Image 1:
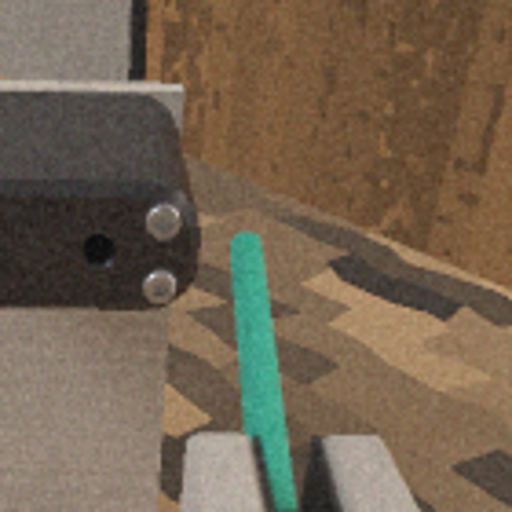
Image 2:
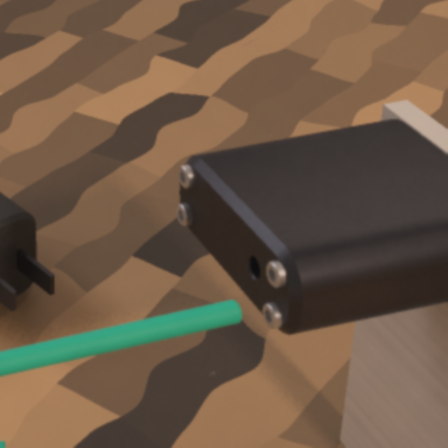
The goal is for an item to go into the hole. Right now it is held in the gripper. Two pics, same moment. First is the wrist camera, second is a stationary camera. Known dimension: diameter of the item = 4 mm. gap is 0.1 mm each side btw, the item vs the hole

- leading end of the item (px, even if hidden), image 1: (245,245)
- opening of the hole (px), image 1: (99,251)
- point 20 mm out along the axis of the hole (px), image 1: (100,314)
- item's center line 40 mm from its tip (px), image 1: (265,436)
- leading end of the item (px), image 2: (238,310)
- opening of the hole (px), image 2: (253,267)
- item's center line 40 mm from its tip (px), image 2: (7,362)
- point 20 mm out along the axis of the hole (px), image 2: (151,287)
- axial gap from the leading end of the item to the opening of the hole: 12.7 mm
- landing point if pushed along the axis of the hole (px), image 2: (308,296)
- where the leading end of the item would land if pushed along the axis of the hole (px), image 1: (234,209)
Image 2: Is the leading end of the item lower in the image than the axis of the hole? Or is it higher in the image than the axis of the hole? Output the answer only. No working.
lower
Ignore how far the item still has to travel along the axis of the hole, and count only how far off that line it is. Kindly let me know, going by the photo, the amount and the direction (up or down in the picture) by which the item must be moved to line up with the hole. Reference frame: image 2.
Up, 6.7 mm
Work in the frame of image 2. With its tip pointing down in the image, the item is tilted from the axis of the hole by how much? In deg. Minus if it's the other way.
-1
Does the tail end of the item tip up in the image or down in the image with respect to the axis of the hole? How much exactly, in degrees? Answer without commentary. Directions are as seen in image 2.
down, 1 degree
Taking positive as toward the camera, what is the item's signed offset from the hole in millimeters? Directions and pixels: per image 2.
+17.7 mm
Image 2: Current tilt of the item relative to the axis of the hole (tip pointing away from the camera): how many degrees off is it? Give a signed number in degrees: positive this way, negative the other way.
-6
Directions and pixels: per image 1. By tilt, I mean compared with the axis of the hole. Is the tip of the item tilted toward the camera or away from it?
toward
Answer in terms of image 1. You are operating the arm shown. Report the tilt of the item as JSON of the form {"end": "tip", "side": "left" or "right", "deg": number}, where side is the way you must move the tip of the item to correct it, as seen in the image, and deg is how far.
{"end": "tip", "side": "left", "deg": 4}
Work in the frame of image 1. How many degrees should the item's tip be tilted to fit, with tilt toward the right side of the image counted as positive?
-4°
